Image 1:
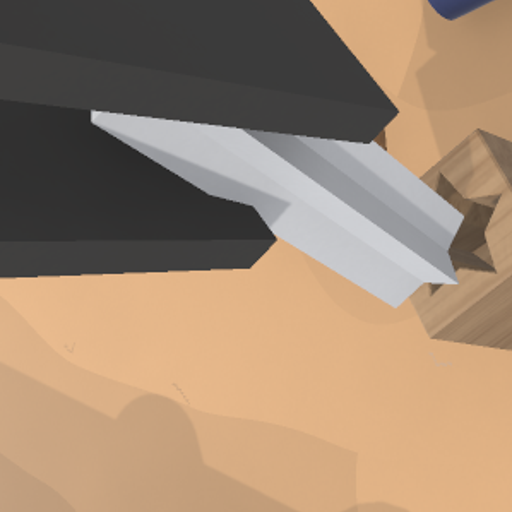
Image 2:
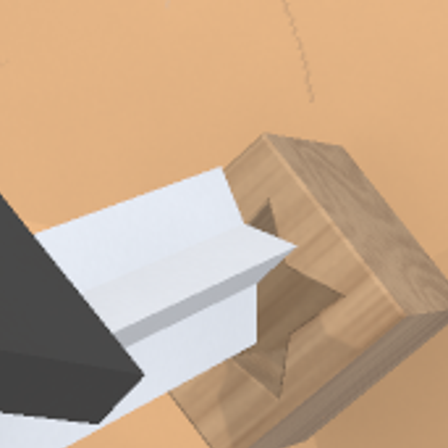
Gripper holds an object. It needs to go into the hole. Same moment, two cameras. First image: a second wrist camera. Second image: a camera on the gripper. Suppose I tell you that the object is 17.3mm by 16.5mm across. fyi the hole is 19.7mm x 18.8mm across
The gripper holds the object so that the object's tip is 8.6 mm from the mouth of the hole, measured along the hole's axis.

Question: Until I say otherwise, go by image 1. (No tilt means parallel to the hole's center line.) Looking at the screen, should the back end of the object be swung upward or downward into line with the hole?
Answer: downward

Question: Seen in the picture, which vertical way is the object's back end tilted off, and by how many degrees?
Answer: Up, 11°

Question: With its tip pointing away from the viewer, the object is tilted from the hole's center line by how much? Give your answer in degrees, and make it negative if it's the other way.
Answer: 6

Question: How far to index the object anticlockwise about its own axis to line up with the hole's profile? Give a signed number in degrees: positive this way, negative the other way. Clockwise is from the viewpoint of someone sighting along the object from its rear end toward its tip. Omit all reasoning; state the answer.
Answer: -5

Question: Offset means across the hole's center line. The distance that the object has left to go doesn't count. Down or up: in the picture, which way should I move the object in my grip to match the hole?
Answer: up

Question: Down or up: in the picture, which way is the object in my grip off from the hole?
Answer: down

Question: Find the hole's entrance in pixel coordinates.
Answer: (452, 233)

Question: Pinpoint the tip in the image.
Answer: (418, 253)

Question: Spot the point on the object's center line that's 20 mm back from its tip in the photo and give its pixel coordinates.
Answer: (357, 210)

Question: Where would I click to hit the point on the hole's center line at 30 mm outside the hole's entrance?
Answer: (335, 201)

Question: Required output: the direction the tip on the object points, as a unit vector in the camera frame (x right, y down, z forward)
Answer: [0.47, 0.30, 0.83]

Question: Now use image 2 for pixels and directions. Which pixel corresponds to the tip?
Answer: (215, 259)

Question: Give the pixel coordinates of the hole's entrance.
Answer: (242, 303)

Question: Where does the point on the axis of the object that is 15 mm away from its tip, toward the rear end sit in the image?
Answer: (144, 290)

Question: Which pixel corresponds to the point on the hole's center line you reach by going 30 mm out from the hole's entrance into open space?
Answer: (138, 312)

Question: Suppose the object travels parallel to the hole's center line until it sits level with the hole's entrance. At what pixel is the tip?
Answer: (241, 258)

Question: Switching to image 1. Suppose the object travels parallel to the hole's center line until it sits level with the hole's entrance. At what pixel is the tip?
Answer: (449, 261)
